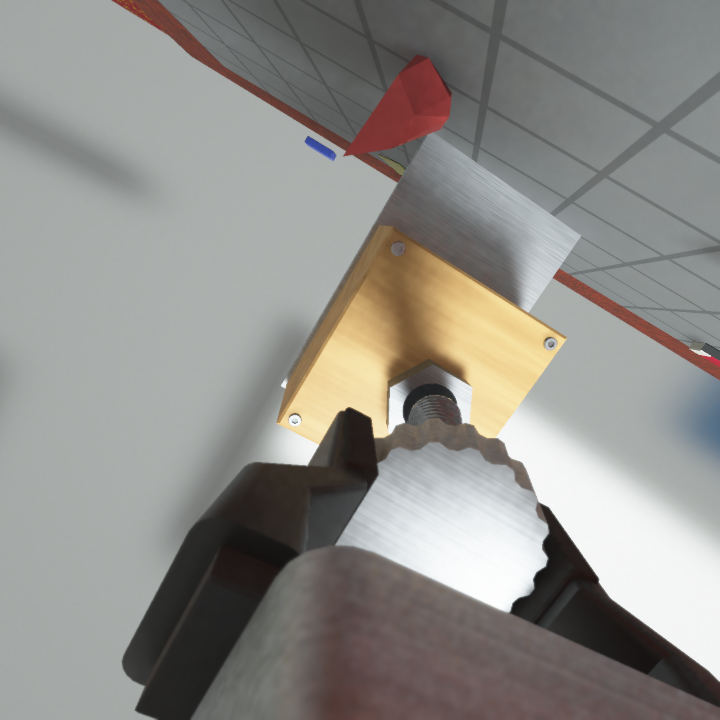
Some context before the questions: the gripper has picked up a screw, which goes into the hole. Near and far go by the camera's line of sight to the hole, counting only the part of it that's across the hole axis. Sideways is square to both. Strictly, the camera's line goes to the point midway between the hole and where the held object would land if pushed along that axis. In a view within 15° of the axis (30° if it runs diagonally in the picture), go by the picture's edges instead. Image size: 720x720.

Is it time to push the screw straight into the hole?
Not yet. Swing the screw's back end 10 degrees right and 6 degrees away from the camera, pivoting on its tip. Then push it straight in.
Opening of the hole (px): (430, 409)
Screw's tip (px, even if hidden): (435, 419)
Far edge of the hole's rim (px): (441, 432)
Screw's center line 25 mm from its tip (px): (435, 449)
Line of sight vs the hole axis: 25 degrees
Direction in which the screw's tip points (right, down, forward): [0.14, -0.27, 0.95]
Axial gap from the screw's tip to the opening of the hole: 8.6 mm
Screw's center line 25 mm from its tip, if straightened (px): (452, 450)
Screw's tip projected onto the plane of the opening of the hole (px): (430, 410)
